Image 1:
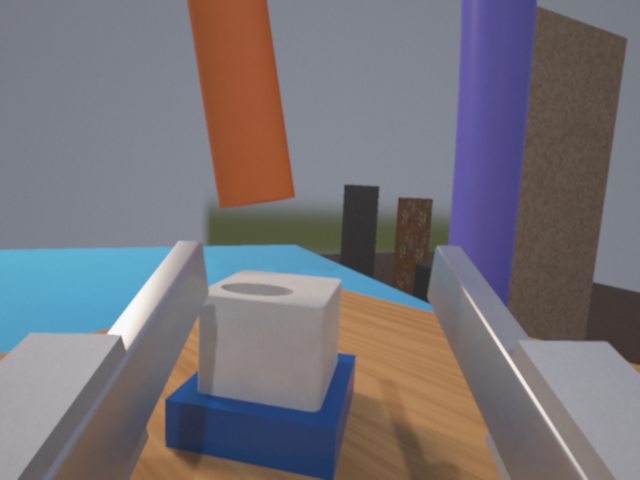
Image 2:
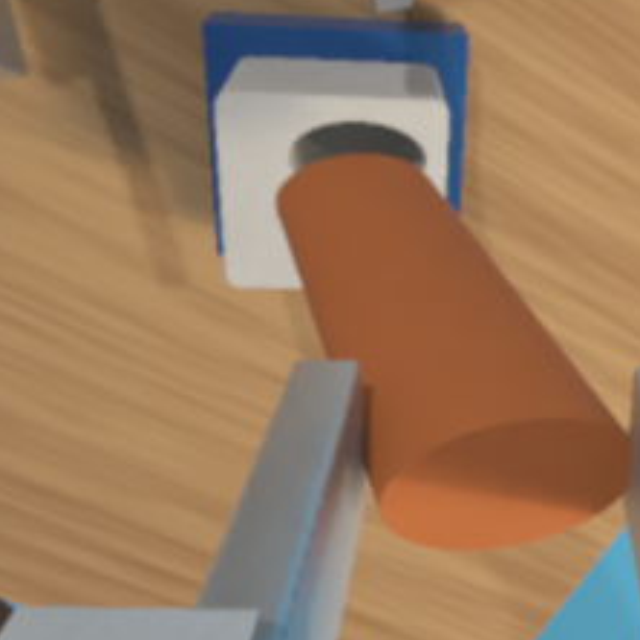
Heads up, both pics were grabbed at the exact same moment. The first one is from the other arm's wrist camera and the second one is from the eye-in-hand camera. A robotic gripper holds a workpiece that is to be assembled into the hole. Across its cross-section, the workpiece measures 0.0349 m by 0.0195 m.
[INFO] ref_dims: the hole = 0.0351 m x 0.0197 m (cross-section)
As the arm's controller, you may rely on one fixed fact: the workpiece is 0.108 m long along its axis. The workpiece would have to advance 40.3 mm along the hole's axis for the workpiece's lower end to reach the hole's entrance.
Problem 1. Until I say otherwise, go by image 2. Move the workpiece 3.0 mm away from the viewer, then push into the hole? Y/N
No. Swing the workpiece's tail end 11.3° to the left, pivoting on its tip. Turn it 2.5° clockwise, as seen from its tail end. Then make that move, and push it straight in.
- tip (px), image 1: (257,202)
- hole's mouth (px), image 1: (257,289)
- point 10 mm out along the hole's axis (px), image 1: (257,268)
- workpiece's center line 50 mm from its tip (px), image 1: (239,88)
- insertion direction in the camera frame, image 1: [-0.05, 0.99, 0.13]
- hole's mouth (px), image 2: (357,159)
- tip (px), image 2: (355,197)
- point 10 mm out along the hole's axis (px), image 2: (357,170)
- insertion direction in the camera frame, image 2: [-0.12, -0.45, 0.89]
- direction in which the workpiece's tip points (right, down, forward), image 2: [-0.30, -0.46, 0.83]
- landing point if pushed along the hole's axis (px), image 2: (357,147)
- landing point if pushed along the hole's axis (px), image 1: (254,290)
